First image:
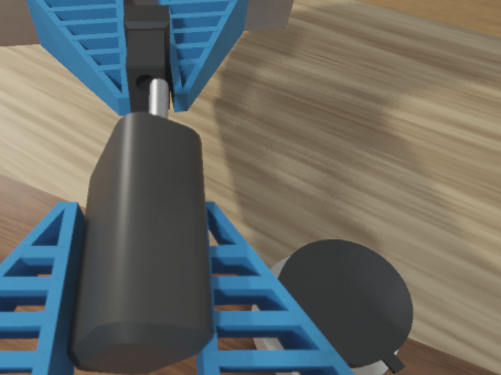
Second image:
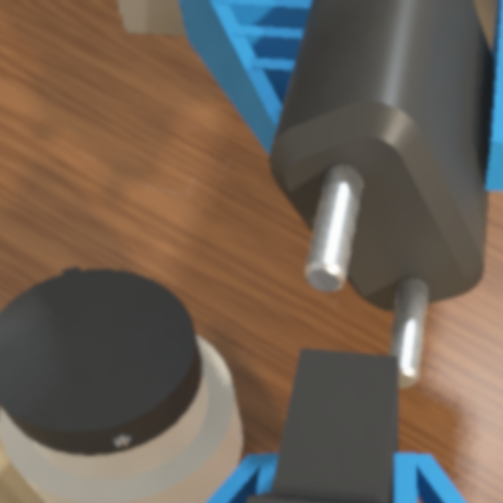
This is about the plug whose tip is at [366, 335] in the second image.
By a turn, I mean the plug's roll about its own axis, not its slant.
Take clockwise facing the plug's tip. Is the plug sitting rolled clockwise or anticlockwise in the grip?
anticlockwise
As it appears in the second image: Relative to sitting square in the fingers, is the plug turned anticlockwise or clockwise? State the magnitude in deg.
26.0 degrees anticlockwise
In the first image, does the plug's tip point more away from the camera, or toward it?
away
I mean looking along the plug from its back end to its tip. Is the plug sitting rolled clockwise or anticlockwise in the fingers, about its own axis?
clockwise
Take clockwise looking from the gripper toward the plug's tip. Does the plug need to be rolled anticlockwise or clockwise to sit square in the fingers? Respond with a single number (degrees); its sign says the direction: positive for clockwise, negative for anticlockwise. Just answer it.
-26.0
